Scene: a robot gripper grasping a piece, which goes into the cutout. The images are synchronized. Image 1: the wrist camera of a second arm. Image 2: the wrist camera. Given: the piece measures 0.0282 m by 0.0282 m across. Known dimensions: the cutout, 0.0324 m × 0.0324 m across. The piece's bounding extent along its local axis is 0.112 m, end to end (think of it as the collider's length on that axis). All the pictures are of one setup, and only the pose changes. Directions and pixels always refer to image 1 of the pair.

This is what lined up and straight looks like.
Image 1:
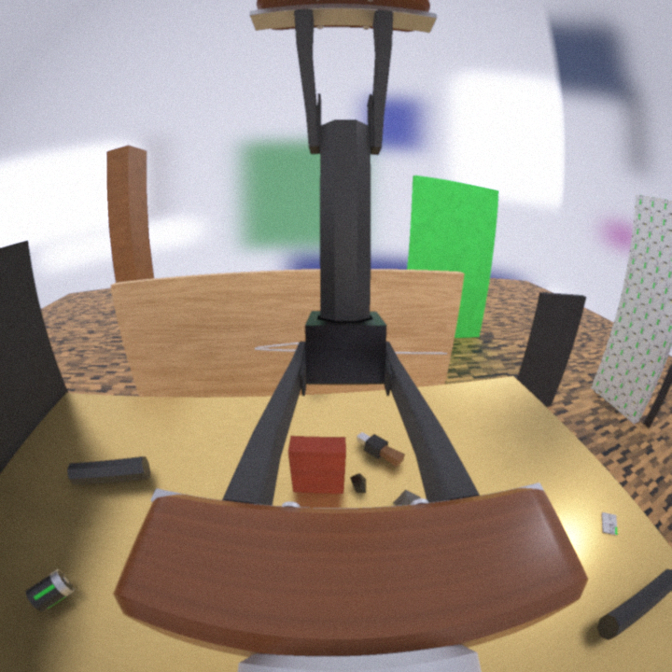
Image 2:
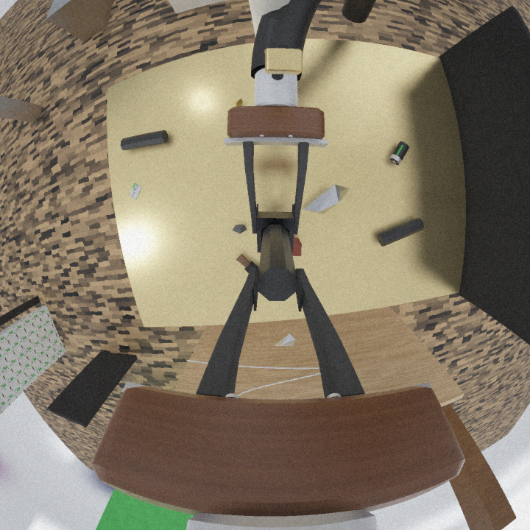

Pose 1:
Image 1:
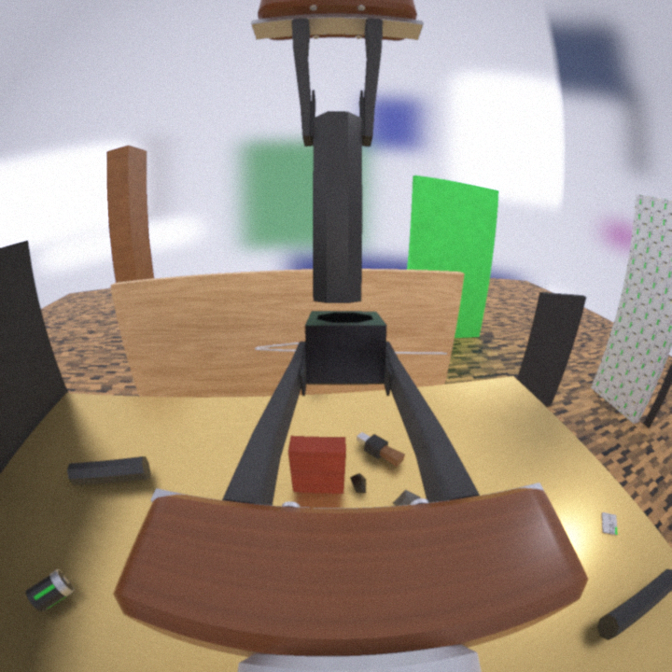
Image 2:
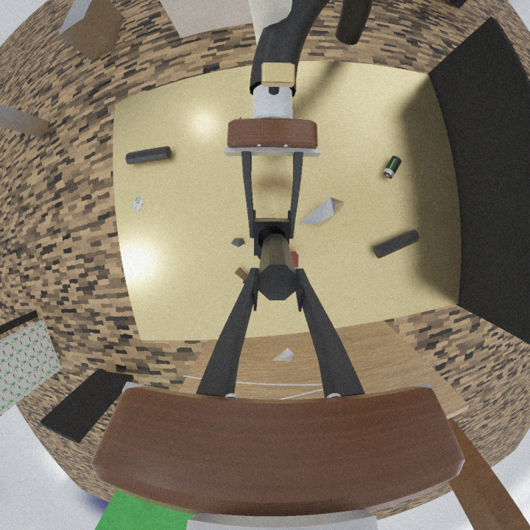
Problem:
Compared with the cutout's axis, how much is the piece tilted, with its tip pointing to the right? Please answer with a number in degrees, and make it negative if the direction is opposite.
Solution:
0

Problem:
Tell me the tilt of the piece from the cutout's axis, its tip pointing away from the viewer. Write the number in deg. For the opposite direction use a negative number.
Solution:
0

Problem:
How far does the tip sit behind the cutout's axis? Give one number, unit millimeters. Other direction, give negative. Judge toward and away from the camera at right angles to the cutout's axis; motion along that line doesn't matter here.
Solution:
5.4
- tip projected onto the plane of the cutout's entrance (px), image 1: (337, 315)

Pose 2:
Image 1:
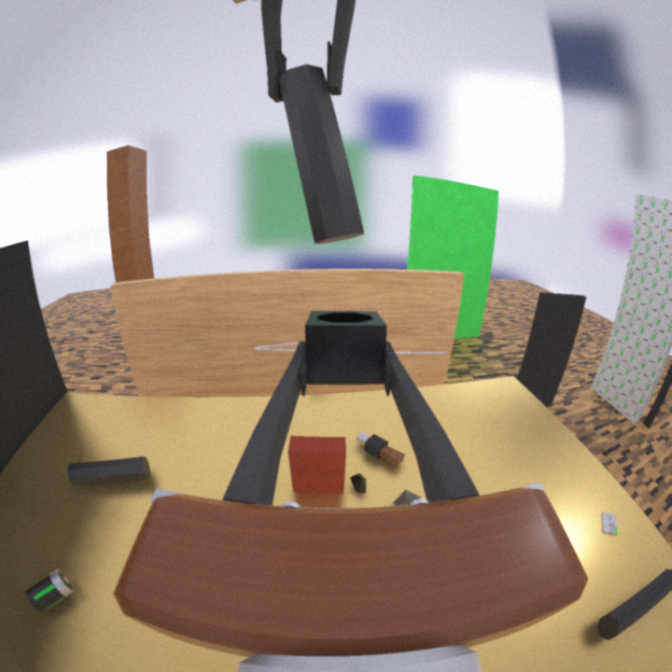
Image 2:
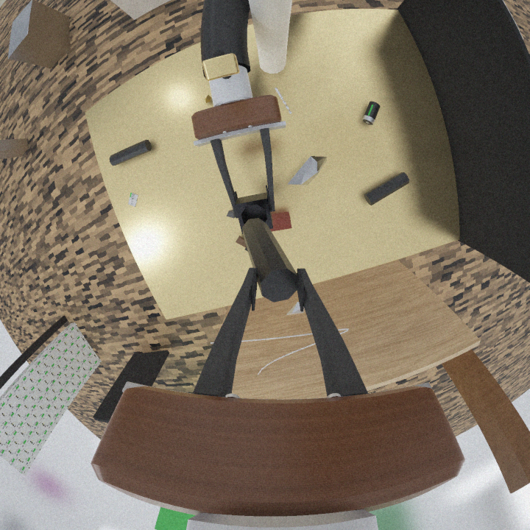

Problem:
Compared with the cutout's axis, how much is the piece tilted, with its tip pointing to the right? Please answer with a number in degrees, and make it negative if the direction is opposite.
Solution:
12

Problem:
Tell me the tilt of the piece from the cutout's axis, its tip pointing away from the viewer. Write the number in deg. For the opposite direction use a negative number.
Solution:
-1

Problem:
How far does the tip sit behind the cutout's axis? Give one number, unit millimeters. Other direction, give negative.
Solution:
0.5
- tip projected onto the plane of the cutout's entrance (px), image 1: (340, 317)

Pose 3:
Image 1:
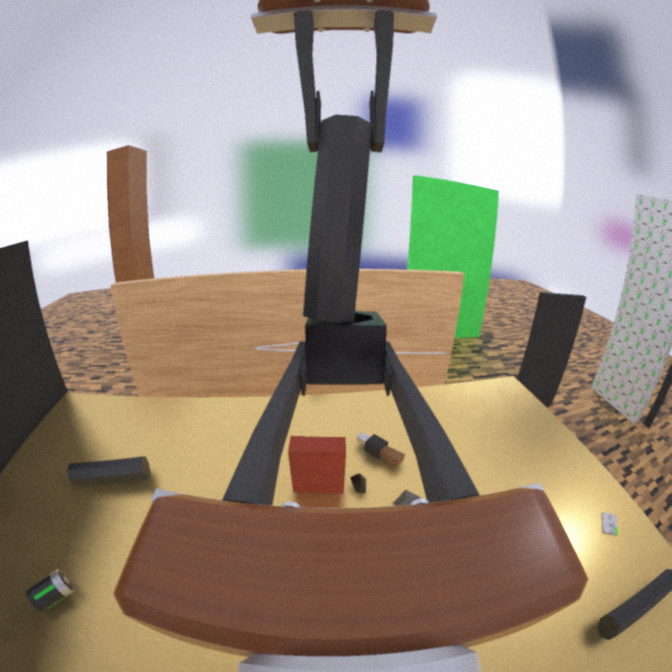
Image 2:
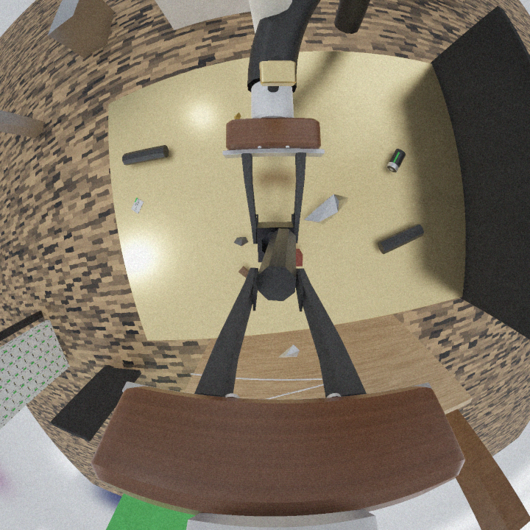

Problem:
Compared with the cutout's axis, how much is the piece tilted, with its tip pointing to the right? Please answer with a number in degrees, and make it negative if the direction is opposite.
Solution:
-5

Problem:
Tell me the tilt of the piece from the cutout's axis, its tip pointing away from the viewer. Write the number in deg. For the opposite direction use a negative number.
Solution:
-1

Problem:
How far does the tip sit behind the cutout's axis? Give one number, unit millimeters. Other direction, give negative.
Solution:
-6.5
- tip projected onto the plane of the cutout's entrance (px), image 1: (329, 319)

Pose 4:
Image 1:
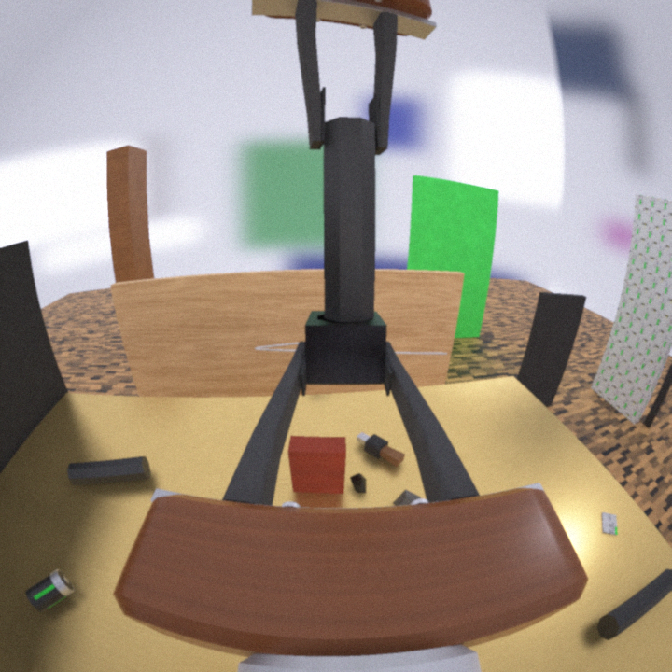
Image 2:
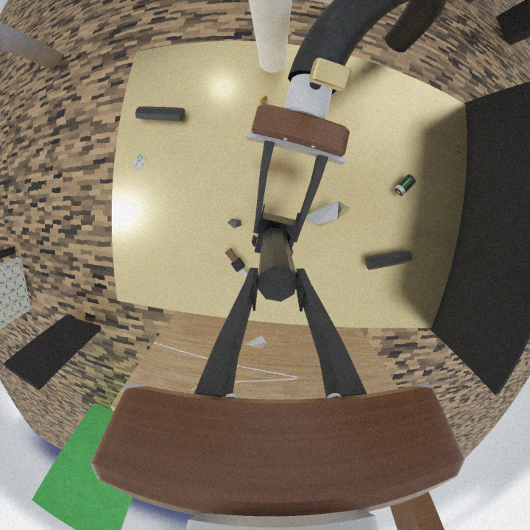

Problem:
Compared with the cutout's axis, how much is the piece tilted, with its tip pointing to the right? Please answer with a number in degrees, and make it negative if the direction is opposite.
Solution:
0

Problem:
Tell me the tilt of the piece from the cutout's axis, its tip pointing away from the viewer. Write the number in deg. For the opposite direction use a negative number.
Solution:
3

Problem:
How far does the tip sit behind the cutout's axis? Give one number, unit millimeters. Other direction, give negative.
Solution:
0.2
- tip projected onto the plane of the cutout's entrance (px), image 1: (348, 317)

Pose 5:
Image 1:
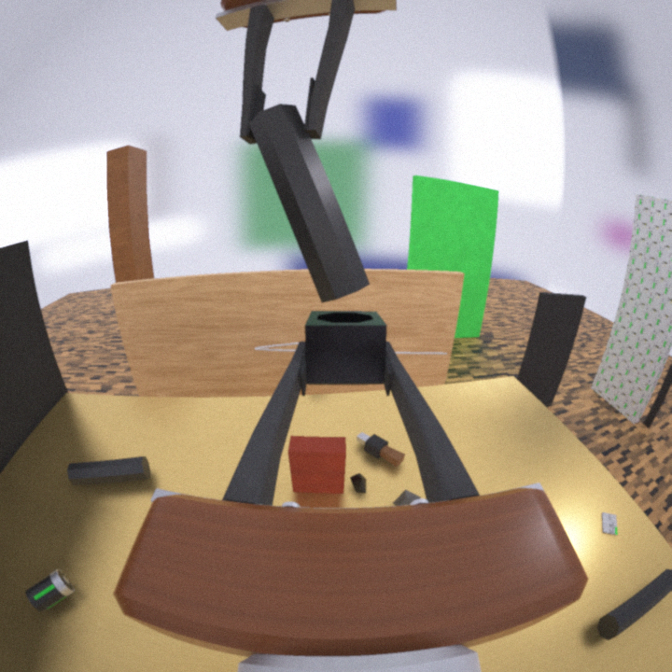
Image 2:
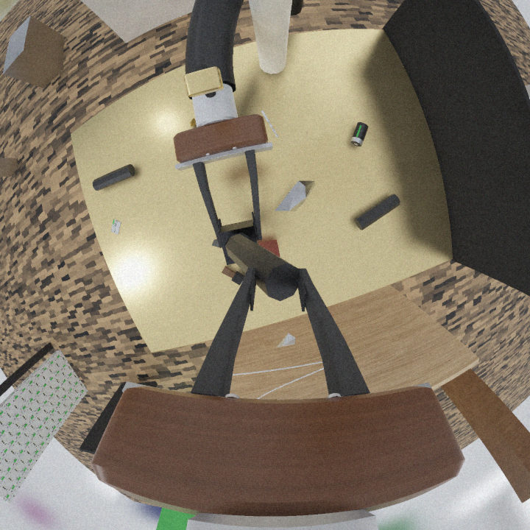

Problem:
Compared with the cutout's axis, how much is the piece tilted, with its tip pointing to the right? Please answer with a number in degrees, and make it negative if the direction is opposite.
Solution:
21

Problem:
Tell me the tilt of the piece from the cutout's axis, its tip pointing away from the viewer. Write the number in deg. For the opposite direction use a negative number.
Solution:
2

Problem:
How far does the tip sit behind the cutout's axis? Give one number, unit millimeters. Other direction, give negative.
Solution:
-4.7
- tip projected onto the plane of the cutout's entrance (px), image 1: (345, 318)
